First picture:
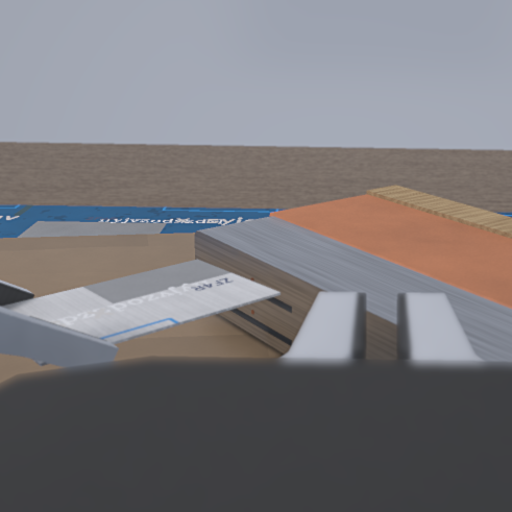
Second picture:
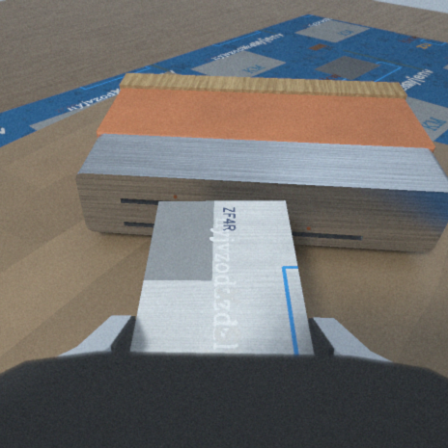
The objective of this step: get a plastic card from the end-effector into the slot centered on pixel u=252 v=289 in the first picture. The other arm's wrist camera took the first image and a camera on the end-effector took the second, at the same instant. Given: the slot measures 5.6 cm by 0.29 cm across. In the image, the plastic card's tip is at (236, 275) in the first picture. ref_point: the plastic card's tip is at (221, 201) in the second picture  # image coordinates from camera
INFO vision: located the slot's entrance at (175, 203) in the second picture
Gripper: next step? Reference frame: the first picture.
Swing the plastic card's back end 3 degrees away from the viewer, pivoting on its leading end. Twist it 2 degrees clockwise, as seen from its back end. Shift the plastic card 6.9 mm toward the bottom of the picture and 28.8 mm away from the viewer. Then guide it straight in.
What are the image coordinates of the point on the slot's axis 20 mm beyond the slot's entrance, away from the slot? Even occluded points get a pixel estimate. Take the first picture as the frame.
(211, 299)
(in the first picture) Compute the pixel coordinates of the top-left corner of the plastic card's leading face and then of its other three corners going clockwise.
(199, 259), (278, 291), (278, 293), (199, 262)
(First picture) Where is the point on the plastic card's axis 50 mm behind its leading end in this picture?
(114, 308)
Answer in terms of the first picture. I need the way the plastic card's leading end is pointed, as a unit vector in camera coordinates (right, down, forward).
[0.74, -0.17, 0.65]
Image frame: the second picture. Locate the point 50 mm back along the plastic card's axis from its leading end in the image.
(221, 284)
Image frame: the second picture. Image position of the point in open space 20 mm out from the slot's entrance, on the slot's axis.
(170, 228)
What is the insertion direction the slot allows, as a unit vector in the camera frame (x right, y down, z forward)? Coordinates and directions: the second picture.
[0.10, -0.70, 0.71]
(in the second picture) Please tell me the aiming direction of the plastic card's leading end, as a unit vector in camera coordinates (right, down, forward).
[0.05, -0.70, 0.71]
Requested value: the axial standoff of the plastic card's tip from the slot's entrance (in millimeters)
22.5 mm
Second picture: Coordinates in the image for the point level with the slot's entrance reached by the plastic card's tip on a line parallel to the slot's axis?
(224, 174)
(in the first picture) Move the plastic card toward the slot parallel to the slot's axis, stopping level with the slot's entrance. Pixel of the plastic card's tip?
(285, 263)
